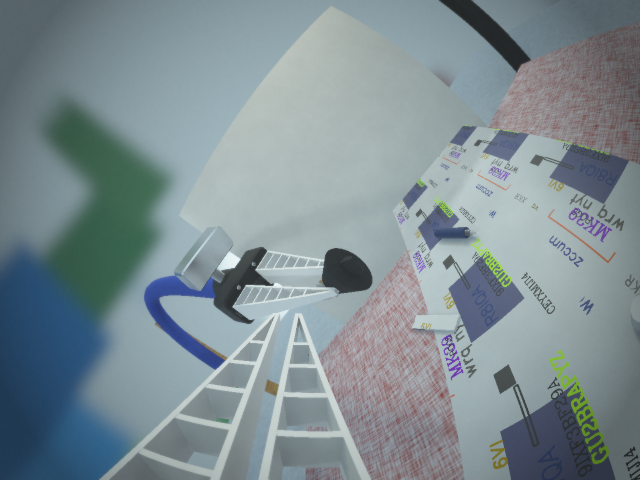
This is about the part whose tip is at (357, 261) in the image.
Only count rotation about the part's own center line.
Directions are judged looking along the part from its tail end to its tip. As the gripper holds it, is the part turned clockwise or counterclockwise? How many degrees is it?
counterclockwise, 8 deg
